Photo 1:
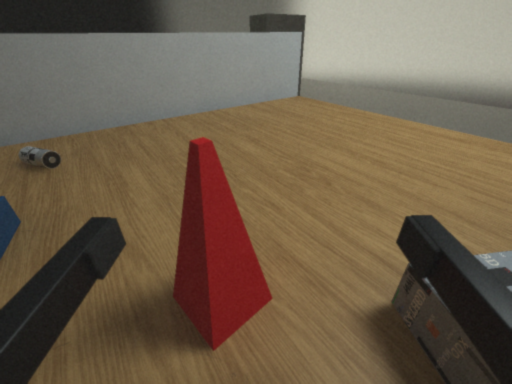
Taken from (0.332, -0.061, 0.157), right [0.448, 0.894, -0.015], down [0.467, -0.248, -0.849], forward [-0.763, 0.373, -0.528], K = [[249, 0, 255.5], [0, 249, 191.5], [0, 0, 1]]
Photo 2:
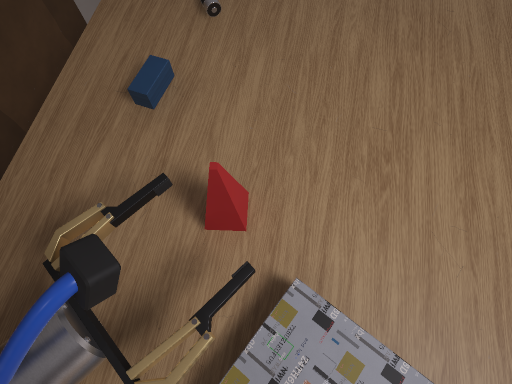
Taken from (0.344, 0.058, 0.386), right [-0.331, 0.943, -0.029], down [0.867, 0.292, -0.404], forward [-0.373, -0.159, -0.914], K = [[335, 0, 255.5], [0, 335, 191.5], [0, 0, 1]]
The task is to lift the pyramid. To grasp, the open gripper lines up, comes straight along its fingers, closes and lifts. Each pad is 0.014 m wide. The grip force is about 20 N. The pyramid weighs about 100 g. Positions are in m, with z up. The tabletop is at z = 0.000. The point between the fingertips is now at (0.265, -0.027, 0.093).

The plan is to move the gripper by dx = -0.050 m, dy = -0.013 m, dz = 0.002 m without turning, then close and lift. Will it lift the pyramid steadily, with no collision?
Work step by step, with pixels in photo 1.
Open fingertips: (89, 180) and (297, 178)
Their height above the table: 0.094 m
Way in: clear.
The fingers overlap it by 0.015 m from their tips.
Width at the pads: 0.025 m
Once gripped, the pads press on it about 15° from head-on.
Weight: about 100 g
Center of mass: (217, 264)
The pads can hold that.
Answer: Yes.
